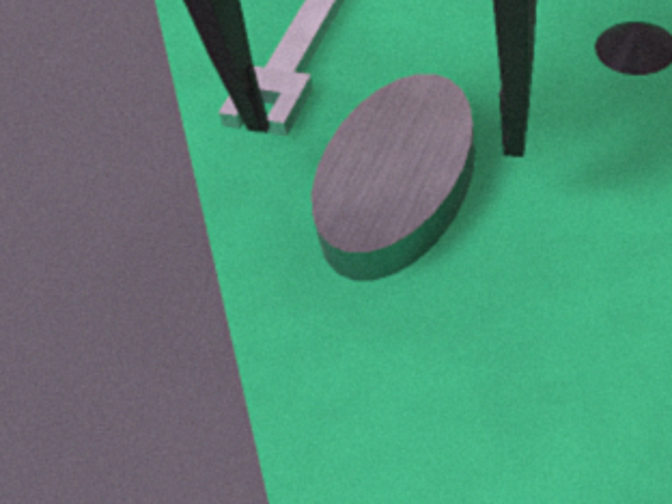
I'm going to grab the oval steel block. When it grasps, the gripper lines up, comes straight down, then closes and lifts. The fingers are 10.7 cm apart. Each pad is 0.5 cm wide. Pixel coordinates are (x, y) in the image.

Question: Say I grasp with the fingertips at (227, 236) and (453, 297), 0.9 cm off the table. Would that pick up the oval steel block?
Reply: No.
